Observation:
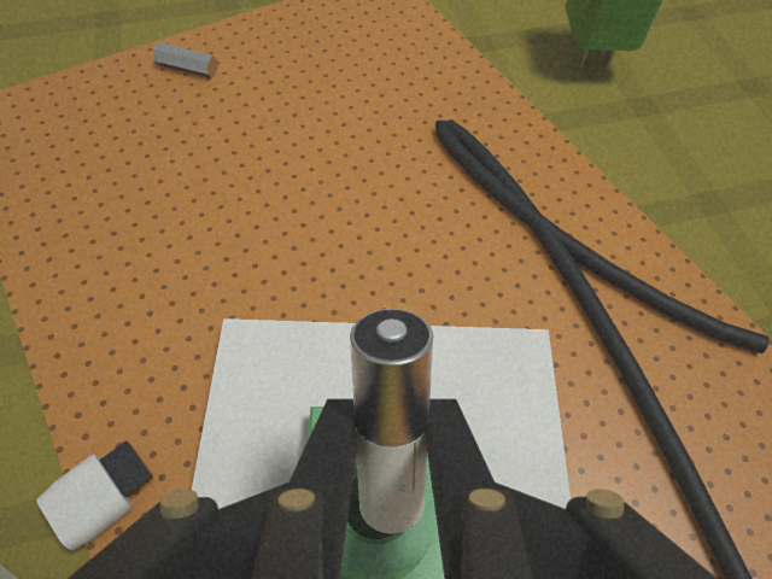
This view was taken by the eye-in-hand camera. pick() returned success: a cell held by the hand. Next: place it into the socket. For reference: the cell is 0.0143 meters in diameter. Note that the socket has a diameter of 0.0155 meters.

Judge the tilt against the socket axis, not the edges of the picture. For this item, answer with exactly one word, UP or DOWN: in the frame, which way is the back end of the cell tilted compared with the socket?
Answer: UP
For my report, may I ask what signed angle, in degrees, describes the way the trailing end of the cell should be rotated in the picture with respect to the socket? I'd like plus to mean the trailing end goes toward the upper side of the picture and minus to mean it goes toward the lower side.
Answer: -22°
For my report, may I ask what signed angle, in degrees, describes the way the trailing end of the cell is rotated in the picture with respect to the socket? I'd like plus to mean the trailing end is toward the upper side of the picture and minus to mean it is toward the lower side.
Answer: +22°
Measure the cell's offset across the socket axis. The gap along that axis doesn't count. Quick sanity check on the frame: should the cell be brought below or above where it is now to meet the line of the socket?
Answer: Above
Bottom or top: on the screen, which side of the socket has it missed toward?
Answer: bottom
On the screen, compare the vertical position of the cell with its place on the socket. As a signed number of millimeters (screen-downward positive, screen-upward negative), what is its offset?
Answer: +1 mm
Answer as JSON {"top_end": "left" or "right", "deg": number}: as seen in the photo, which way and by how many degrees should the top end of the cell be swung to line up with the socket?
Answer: {"top_end": "right", "deg": 2}
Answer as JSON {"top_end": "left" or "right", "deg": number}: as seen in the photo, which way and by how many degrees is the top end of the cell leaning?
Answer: {"top_end": "left", "deg": 2}
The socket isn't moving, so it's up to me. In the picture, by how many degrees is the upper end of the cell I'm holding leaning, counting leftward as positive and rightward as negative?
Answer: 2°
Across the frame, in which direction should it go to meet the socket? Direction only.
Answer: left
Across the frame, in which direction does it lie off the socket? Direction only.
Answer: right
